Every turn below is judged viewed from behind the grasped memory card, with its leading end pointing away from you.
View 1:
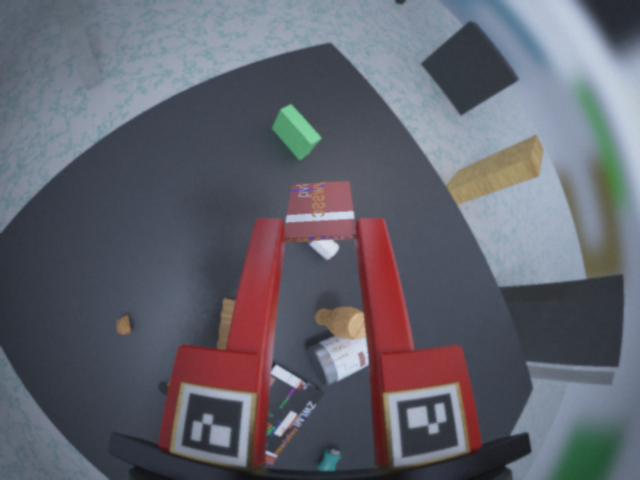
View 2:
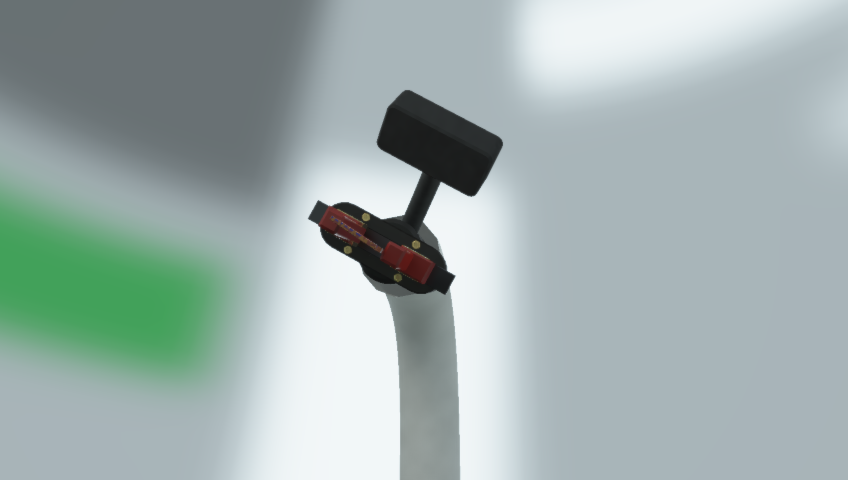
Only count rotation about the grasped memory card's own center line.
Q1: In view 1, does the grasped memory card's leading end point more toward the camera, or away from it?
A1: away

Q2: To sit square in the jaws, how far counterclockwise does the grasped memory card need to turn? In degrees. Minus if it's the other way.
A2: -4.9
